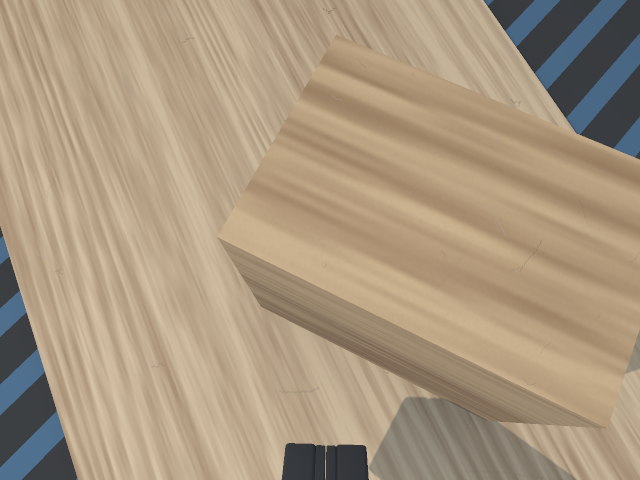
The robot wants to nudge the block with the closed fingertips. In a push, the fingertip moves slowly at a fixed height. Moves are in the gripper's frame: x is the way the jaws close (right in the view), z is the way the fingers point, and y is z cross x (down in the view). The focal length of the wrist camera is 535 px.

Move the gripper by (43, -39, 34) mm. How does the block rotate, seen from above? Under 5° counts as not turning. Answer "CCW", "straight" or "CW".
CCW

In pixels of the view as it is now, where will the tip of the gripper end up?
(487, 274)
